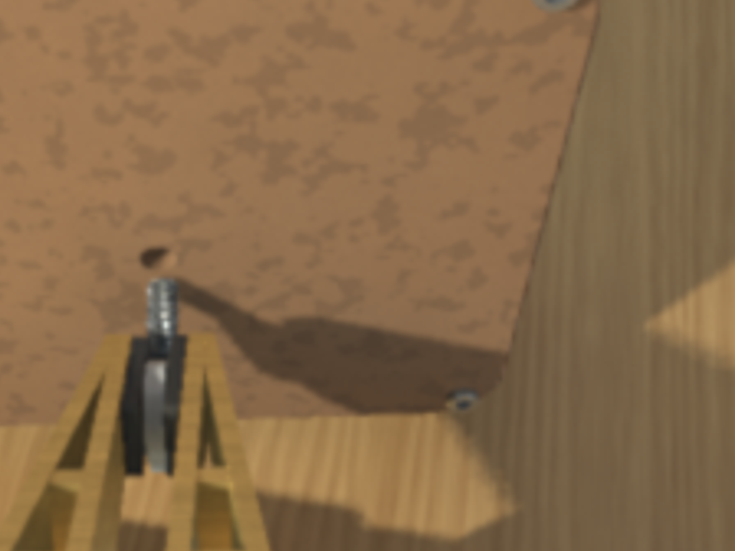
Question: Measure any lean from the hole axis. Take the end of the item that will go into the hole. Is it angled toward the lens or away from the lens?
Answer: Toward the lens
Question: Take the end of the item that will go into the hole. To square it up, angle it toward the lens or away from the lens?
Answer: Away from the lens
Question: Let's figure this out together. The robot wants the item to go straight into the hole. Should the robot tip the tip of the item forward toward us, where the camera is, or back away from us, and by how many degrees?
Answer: Back away from us, 10 degrees.
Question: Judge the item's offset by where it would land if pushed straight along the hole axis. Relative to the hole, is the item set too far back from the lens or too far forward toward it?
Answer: Too far back from the lens, 5 mm.
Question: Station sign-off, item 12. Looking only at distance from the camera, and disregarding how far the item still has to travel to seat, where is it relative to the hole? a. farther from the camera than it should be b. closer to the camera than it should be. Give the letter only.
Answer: a
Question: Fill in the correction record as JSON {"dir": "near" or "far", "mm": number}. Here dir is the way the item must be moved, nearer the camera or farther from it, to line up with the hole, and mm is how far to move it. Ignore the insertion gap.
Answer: {"dir": "near", "mm": 5}
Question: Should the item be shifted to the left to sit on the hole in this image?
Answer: Yes
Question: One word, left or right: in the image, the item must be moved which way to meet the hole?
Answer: left
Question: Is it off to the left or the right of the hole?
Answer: right
